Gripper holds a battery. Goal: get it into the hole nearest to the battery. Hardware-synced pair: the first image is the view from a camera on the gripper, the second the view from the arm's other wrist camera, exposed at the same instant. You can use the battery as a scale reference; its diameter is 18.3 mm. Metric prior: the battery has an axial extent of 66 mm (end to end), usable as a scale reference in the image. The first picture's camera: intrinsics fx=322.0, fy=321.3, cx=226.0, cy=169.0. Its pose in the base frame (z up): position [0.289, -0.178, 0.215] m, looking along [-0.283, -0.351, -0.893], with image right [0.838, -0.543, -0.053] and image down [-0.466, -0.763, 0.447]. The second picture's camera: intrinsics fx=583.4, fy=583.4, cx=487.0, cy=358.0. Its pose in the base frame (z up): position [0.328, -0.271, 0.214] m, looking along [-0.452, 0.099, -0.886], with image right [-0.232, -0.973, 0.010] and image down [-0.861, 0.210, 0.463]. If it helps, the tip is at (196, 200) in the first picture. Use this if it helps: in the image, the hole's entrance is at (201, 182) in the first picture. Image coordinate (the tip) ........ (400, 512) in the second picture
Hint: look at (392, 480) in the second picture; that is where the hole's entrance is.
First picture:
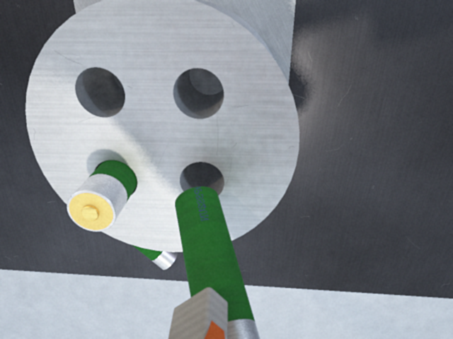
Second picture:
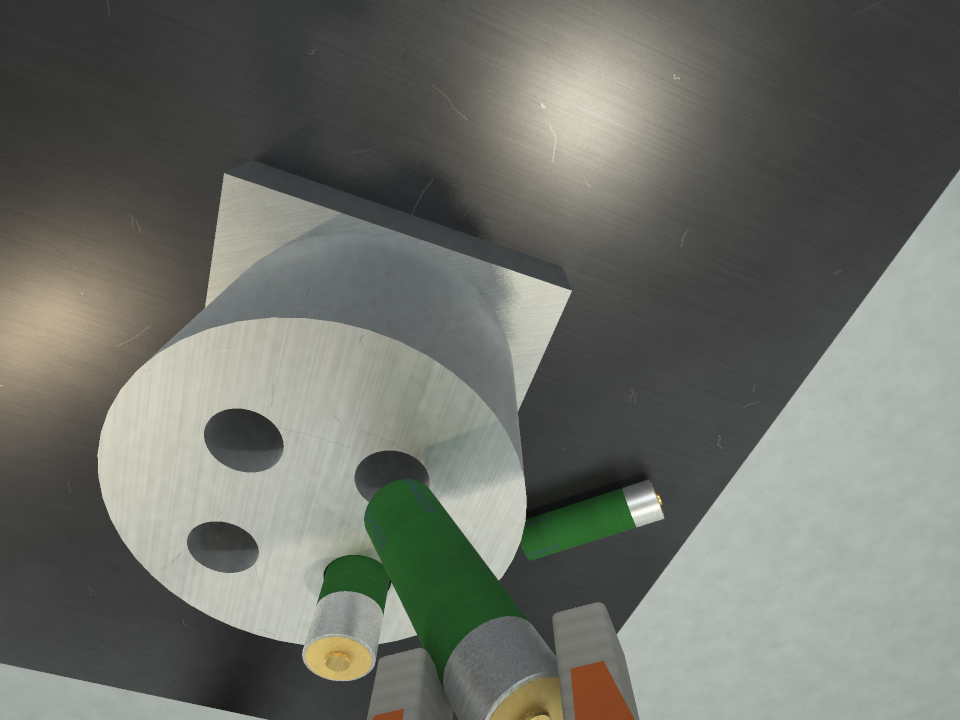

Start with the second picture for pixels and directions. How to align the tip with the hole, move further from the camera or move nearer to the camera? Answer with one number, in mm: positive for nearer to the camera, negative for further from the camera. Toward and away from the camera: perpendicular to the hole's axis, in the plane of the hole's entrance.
+1.7

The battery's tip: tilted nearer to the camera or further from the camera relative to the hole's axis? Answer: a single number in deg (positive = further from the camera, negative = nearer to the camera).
+15

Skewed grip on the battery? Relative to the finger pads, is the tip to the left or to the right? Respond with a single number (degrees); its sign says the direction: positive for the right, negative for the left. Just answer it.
-27

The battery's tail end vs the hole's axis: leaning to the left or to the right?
Right

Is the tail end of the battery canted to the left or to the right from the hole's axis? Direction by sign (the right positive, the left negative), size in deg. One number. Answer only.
+23
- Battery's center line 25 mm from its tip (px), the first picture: (209, 254)
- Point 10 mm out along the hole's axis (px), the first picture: (199, 193)
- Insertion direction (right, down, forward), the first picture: [0.05, -0.45, 0.89]
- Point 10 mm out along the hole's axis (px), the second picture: (386, 507)
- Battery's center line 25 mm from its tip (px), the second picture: (436, 571)
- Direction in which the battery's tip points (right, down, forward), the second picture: [-0.43, -0.27, 0.86]
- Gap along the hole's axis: 9.1 mm
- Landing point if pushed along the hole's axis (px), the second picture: (404, 487)
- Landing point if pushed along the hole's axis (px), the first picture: (199, 189)
